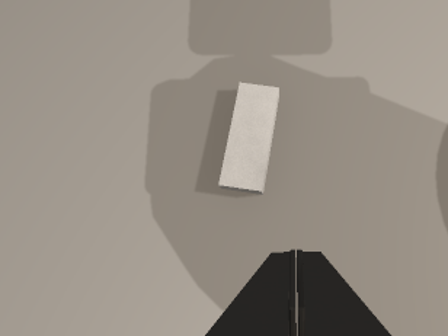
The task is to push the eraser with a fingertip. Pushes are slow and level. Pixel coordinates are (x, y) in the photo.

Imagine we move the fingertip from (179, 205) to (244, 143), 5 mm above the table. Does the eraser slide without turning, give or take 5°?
No.
